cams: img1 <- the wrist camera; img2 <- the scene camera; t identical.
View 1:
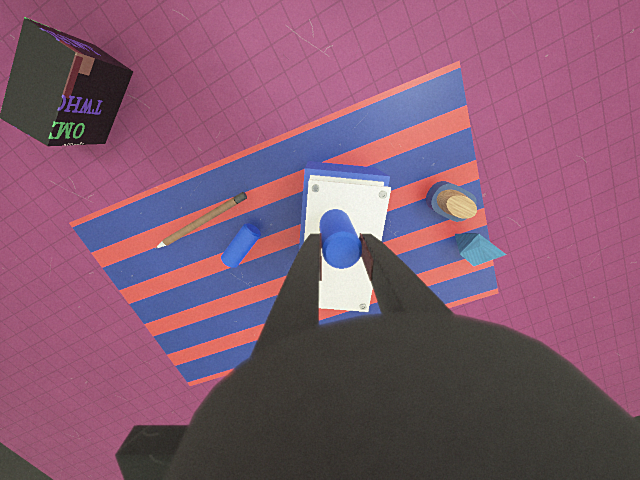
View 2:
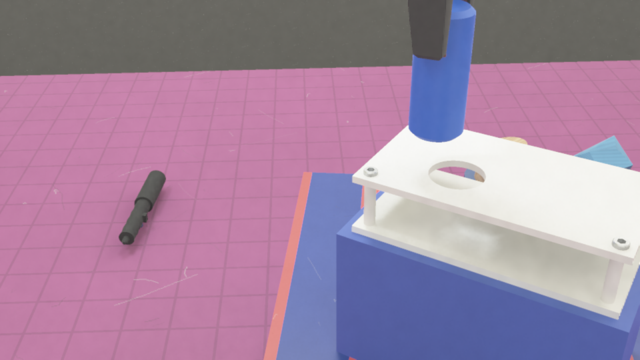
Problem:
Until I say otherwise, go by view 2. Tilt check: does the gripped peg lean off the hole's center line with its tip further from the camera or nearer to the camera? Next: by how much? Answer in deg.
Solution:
nearer, 2°
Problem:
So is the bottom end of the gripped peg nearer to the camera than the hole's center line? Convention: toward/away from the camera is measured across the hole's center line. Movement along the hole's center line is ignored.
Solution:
no
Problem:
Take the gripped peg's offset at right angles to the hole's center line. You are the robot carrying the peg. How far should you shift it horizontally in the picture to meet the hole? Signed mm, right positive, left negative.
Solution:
+10.0 mm
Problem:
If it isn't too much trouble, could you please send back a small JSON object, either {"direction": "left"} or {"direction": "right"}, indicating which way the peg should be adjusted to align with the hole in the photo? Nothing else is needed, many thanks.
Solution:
{"direction": "right"}
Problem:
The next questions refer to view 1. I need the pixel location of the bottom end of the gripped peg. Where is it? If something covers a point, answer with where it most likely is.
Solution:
(334, 223)
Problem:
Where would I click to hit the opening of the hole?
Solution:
(333, 229)
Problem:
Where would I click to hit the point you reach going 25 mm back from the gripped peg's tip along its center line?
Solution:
(338, 235)
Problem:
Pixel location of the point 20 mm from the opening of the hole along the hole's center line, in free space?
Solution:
(334, 238)
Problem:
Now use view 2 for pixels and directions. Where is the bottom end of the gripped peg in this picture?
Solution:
(435, 132)
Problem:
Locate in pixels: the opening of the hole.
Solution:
(456, 174)
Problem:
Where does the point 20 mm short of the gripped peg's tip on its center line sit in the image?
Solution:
(439, 86)
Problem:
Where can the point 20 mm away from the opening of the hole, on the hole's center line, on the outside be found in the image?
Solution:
(461, 130)
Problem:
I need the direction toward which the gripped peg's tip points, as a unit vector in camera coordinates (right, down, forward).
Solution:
[0.00, 0.87, 0.49]
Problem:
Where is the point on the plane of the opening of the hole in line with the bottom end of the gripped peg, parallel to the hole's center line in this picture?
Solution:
(432, 169)
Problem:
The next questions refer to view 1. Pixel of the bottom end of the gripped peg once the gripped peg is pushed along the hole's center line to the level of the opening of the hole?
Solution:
(333, 216)
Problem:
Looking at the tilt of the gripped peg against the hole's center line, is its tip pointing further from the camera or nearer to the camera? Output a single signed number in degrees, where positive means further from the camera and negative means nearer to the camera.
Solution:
0
